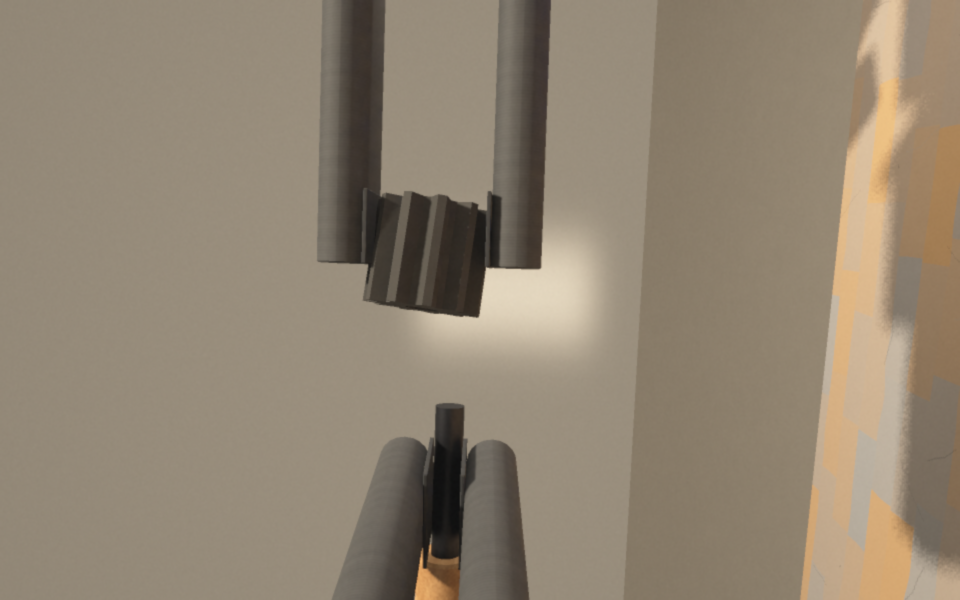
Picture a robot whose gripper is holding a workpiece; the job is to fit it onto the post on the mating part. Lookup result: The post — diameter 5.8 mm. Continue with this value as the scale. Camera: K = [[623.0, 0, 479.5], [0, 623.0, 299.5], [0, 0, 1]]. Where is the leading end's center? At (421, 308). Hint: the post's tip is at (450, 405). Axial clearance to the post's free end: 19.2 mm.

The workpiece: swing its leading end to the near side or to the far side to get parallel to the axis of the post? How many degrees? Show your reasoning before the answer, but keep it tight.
Leading end at (421, 308)
20 mm back along its center line: (436, 211)
If it were straight, that would be at (424, 208)
The difference has a component of 1.2 px to the far side
At about 0.59 px/mm, that's 1.2 / 0.59 = 2.0 mm
Its tail end leans asin(2.0 / 20) = 6° that way, so its leading end points to the near side
So: Far side, 6 deg
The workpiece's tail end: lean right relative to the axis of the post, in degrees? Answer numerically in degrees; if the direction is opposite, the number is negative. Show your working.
Leading end at (421, 308)
20 mm back along its center line: (436, 211)
If it were straight, that would be at (424, 208)
The difference has a component of 11.4 px right
At about 4.99 px/mm, that's 11.4 / 4.99 = 2.3 mm
Its tail end leans asin(2.3 / 20) = 7° that way, so its leading end points left
So: 7
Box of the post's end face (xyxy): [435, 402, 464, 408]
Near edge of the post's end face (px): (450, 408)
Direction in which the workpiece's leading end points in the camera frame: [-0.14, 0.99, -0.09]
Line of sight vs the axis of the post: 79 deg
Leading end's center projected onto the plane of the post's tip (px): (418, 404)
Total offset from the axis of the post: 6.3 mm
